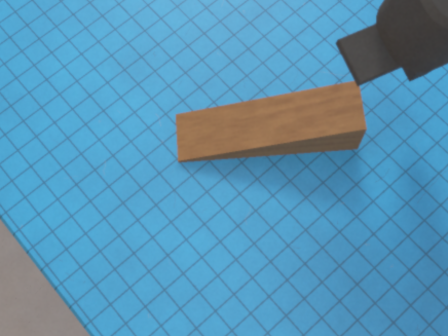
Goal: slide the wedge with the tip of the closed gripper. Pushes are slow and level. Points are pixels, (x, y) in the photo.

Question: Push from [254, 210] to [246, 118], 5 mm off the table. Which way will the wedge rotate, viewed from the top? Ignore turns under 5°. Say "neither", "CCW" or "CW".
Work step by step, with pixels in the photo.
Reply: In the photo, it goes mostly up.
The center of mass is at [291, 123]. Projected to the push's height, it's at [290, 127].
The push's line passes left of the center of mass.
Pushing up, left of the center of mass, turns it clockwise.
Answer: CW
